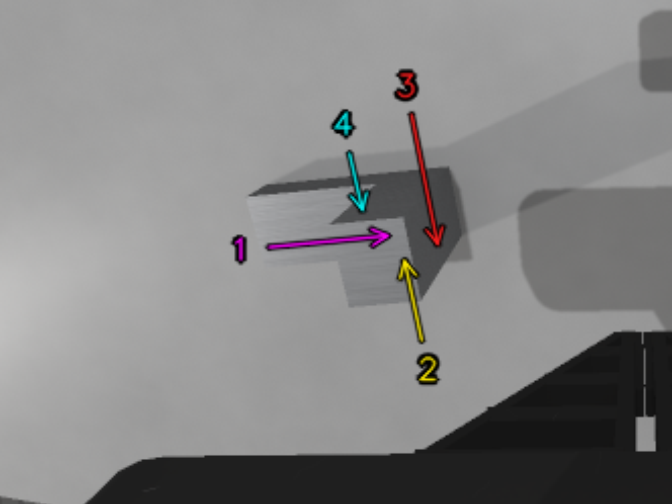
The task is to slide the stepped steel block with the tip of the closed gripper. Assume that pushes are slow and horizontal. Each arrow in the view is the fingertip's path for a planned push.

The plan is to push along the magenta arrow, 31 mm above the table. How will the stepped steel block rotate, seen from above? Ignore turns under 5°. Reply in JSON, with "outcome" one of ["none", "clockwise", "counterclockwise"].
{"outcome": "none"}
